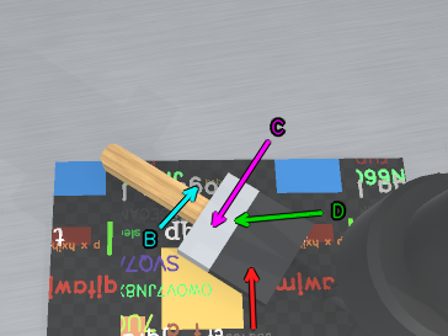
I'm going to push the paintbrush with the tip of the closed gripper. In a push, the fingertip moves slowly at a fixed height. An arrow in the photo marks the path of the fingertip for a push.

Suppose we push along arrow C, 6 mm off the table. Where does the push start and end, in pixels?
From [268, 141] to [214, 224]

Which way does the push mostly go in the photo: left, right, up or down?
down

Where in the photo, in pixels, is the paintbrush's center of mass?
[216, 221]

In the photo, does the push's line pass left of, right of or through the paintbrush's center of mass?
Through it

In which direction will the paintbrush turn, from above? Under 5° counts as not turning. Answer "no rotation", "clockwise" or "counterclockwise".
no rotation
